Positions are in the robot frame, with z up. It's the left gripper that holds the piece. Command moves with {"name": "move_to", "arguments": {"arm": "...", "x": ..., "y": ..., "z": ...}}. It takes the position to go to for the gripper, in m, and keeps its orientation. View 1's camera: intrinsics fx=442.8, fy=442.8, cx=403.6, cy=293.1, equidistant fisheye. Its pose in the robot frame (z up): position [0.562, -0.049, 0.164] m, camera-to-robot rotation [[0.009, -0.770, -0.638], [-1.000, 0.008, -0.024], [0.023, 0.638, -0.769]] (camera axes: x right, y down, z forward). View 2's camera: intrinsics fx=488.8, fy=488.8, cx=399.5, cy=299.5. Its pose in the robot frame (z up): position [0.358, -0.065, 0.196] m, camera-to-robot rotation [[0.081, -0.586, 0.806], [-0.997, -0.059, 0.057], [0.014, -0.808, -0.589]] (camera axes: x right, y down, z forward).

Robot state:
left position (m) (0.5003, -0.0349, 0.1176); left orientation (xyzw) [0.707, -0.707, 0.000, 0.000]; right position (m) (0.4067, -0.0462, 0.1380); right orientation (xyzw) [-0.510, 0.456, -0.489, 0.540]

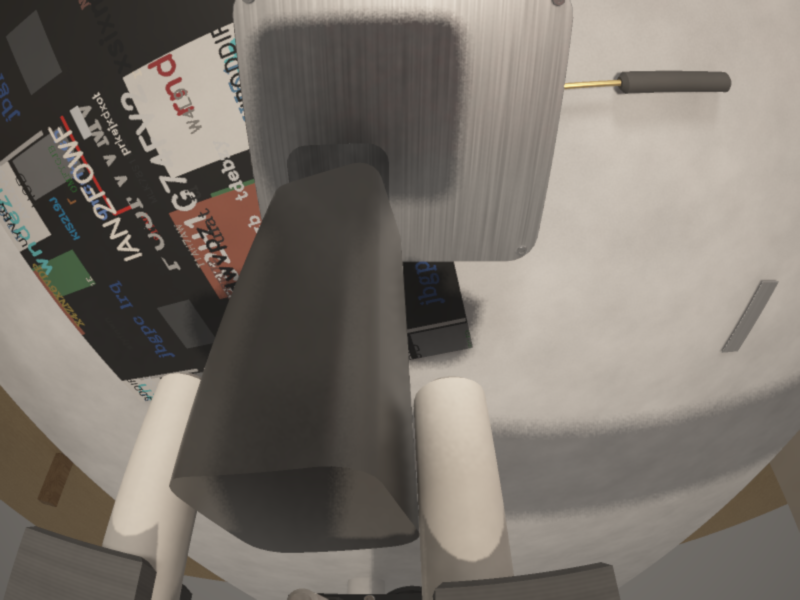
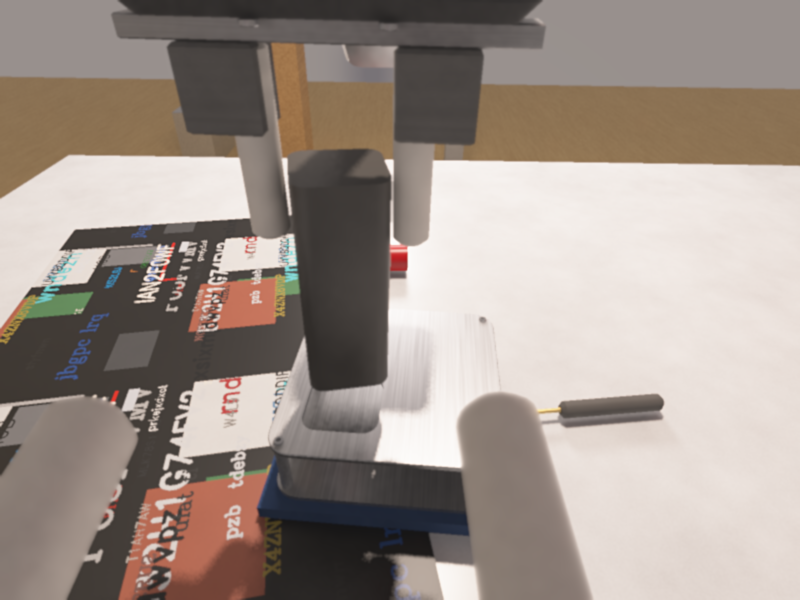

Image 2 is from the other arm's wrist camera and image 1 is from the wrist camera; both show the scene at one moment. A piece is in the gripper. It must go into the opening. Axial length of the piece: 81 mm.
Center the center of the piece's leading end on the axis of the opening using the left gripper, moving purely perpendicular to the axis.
{"name": "move_to", "arguments": {"arm": "left", "x": 0.4987, "y": -0.0329, "z": 0.1176}}
